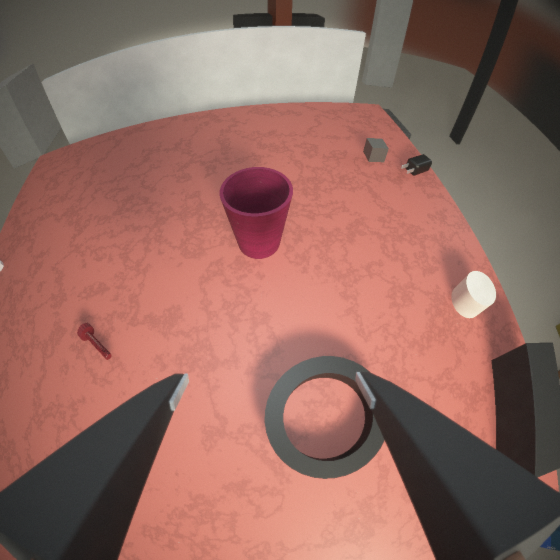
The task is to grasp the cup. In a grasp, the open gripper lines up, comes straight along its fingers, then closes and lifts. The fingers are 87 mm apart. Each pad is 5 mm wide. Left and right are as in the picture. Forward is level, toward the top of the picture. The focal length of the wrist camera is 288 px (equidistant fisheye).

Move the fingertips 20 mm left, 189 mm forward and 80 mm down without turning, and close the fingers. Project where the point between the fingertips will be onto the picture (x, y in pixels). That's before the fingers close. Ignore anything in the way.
(256, 210)

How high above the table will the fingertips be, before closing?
39 mm

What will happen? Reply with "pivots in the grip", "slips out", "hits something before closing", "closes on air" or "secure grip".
secure grip

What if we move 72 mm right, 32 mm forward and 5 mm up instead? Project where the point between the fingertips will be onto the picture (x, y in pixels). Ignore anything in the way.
(399, 318)

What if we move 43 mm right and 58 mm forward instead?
(344, 281)
